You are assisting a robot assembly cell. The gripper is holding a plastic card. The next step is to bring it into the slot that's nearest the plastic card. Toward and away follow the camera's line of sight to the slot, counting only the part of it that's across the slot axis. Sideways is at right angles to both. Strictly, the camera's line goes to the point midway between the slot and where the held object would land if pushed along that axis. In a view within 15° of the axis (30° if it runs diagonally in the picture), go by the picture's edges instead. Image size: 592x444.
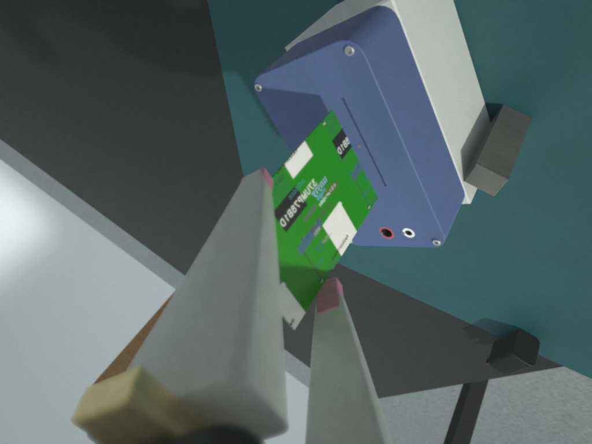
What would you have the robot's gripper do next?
It's lined up and straight, so push it straight in.
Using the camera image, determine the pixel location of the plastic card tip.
[356, 156]
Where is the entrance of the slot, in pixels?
[365, 144]
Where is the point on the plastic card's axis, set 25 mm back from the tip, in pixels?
[333, 187]
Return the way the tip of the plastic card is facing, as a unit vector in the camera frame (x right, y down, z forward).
[0.52, -0.67, 0.53]
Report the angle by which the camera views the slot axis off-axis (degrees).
44
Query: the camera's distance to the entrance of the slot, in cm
21.2 cm
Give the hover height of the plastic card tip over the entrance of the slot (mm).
10.1
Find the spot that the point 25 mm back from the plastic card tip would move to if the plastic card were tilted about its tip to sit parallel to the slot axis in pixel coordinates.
[333, 187]
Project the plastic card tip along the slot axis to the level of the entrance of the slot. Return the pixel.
[365, 144]
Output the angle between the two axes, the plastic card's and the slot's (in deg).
0
